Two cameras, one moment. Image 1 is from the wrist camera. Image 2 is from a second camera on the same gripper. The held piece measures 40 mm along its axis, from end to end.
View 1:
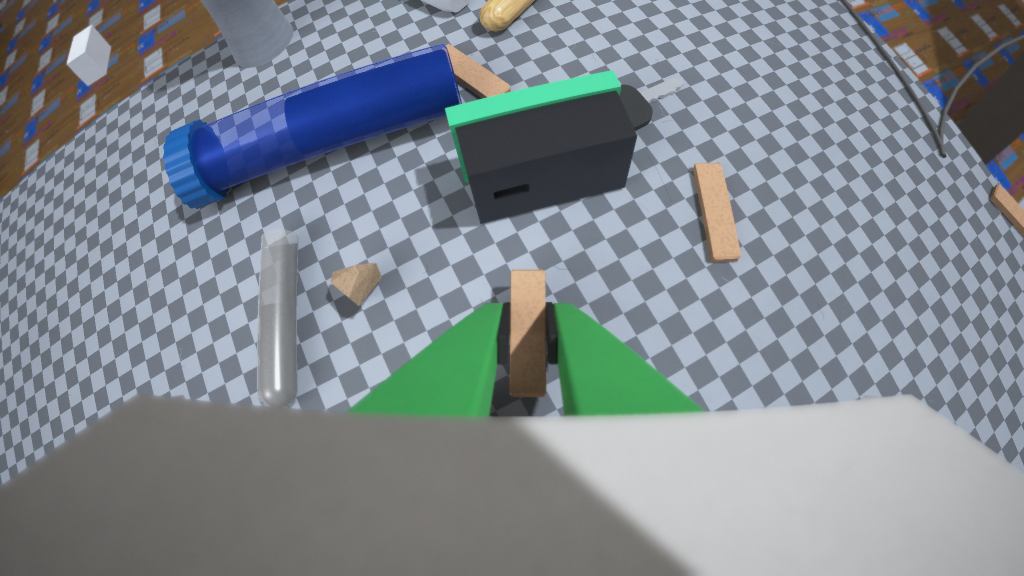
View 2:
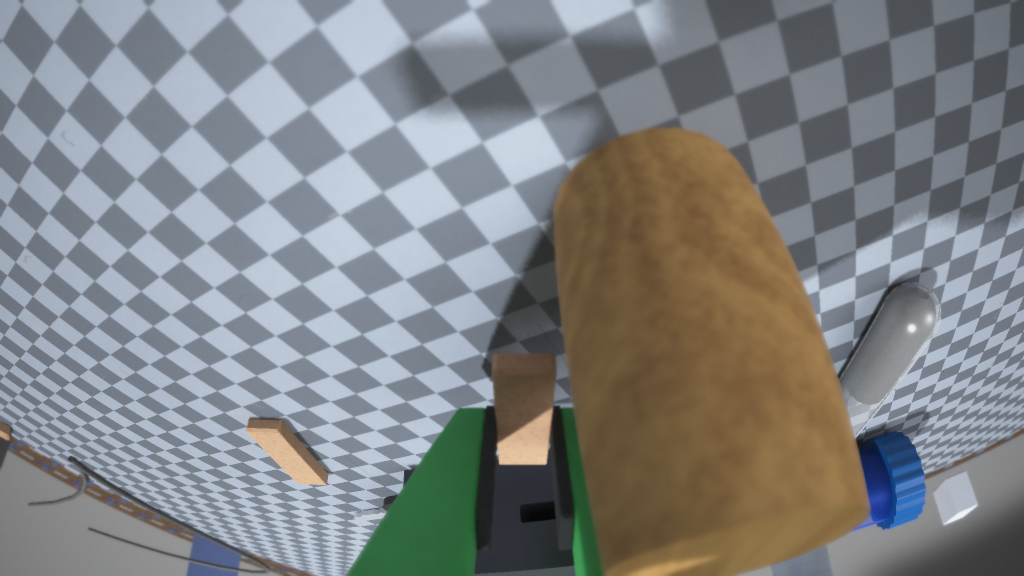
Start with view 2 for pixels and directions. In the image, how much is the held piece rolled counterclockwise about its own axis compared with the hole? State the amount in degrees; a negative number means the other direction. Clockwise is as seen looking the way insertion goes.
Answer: -2
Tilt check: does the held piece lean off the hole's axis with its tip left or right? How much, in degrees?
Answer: left, 15 degrees
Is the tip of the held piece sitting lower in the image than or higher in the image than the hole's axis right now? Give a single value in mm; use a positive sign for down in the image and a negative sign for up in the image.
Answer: -5.1
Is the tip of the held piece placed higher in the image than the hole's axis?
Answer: yes
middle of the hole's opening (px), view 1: (511, 191)
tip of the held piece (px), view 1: (528, 271)
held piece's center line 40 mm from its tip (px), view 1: (528, 394)
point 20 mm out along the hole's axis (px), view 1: (527, 244)
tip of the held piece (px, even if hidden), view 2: (522, 457)
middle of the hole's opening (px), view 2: (541, 511)
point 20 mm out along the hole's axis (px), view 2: (523, 488)
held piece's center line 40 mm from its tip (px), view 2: (524, 362)
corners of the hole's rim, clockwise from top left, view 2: (519, 504), (563, 499), (564, 518), (520, 523)
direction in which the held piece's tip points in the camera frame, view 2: [0.00, 0.67, 0.74]
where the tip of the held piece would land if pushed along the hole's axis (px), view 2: (547, 493)
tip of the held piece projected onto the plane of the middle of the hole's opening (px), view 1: (507, 200)
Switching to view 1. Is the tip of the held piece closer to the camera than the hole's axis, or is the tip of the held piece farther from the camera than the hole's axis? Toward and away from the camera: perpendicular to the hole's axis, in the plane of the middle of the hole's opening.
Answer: farther
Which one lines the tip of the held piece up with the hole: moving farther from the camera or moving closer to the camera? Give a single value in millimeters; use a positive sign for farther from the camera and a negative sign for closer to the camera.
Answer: -4.9
